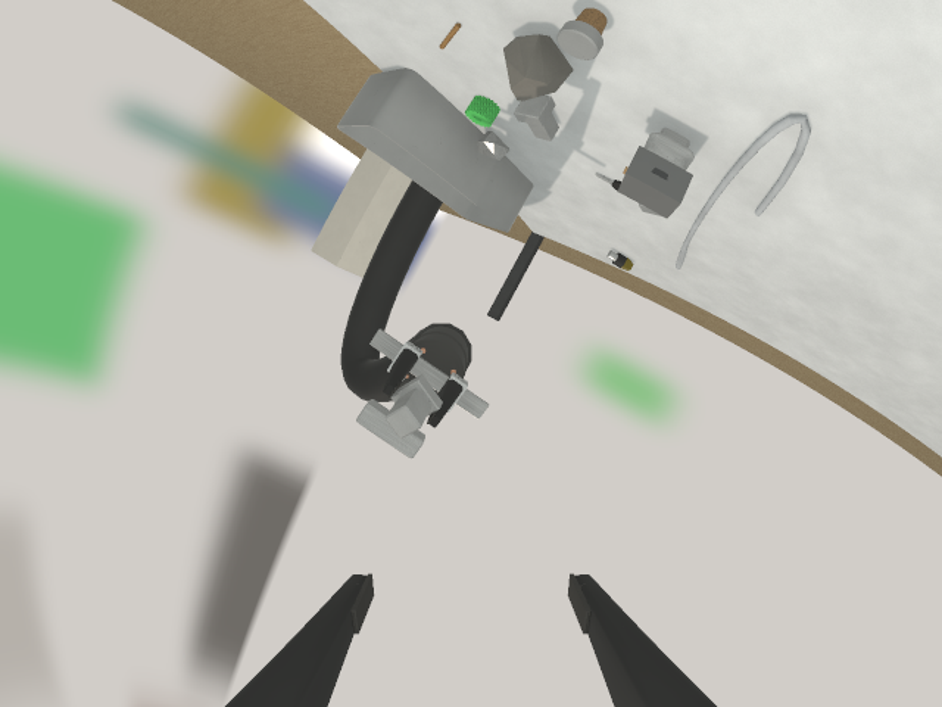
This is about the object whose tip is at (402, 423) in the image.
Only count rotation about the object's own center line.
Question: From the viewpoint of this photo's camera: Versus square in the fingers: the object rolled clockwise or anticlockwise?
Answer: clockwise

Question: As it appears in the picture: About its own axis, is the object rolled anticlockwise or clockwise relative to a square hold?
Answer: clockwise

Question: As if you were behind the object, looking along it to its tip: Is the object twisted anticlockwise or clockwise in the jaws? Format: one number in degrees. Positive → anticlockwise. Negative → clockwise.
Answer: +22
